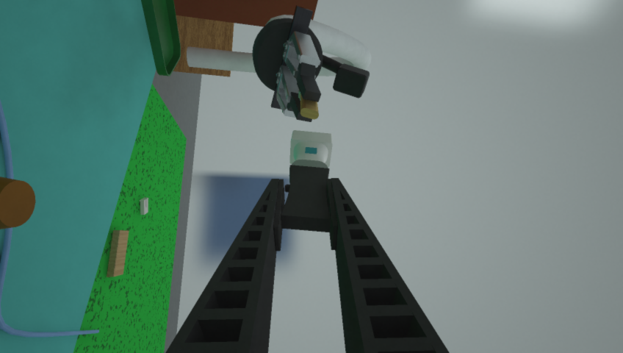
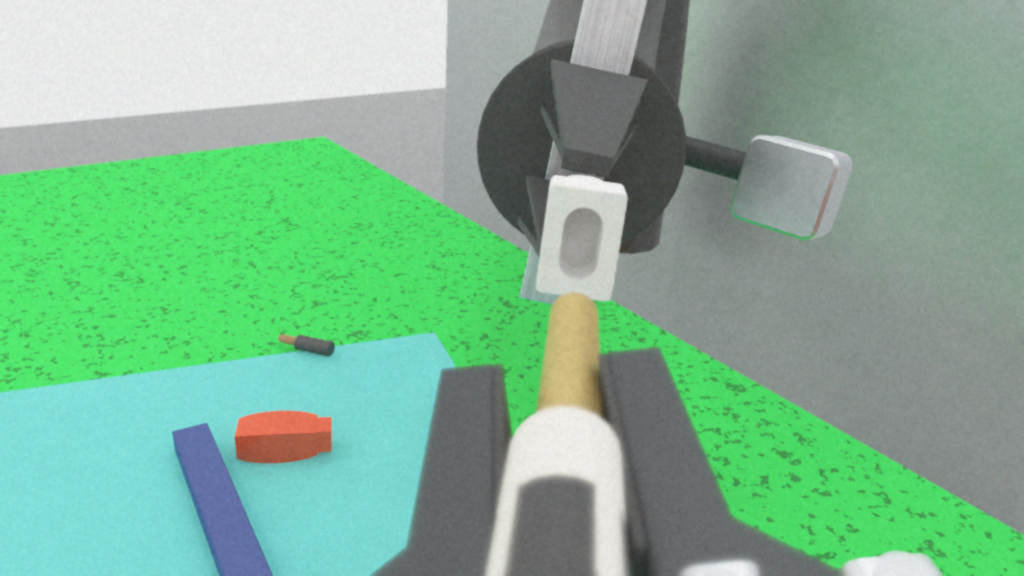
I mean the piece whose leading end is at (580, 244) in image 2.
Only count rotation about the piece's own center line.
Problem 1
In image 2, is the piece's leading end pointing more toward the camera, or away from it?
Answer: toward

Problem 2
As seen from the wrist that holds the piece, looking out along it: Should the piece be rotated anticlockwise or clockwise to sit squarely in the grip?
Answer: anticlockwise
